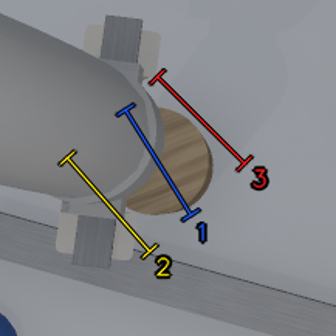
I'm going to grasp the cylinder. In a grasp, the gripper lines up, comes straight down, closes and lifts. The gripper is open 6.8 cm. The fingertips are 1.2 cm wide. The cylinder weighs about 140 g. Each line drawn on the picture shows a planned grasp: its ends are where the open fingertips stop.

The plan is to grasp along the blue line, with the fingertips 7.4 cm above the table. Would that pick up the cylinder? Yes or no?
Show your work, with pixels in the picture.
Open fingertips: (125, 110) and (190, 215)
Way in: clear.
The fingers overlap it by 1.4 cm from their tips.
Width at the pads: 5.7 cm
Once gripped, the pads press on it head-on.
Weight: about 140 g
Center of mass: (160, 163), 0.1 cm horizontally from the middle of where it's gripped
The pads can hold that.
Answer: Yes
